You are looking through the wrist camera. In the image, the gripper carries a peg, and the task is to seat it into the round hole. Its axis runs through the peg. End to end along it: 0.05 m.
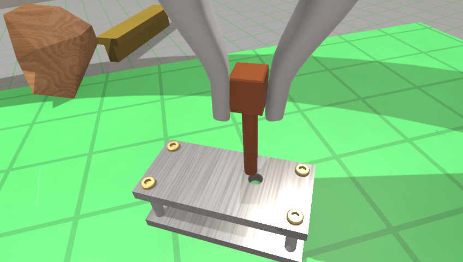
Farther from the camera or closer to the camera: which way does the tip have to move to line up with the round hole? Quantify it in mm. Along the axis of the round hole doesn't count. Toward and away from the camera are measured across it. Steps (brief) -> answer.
Tip at (250, 171), round hole at (255, 178)
Gap along the axis ≈ 4.9 mm
Pushed straight in, it lands at (251, 178)
Its miss has a component of 0.0 px farther from the camera
Scale that way ≈ 1.73 px/mm
Offset = 0.0 / 1.73 = 0.0 mm
Final answer: 0.0 mm
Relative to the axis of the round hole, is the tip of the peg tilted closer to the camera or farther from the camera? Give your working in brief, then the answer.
If it were straight, the peg would be seen about 41° from end-on
It's seen about 39° from end-on
Its back end leans 41 - 39 = 2° closer to the camera, so its tip points farther from the camera
Final answer: farther
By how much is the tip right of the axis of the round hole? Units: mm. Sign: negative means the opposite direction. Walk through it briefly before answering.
Tip at (250, 171), round hole at (255, 178)
Gap along the axis ≈ 4.9 mm
Pushed straight in, it lands at (251, 178)
Its miss has a component of 4.4 px left
Scale that way ≈ 2.23 px/mm
Offset = 4.4 / 2.23 = 2.0 mm
Final answer: -2.0
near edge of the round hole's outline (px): (255, 184)
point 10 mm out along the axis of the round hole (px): (255, 163)
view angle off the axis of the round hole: 40°
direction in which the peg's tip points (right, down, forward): [0.06, 0.73, 0.68]
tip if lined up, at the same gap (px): (255, 171)
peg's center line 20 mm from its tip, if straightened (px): (250, 137)
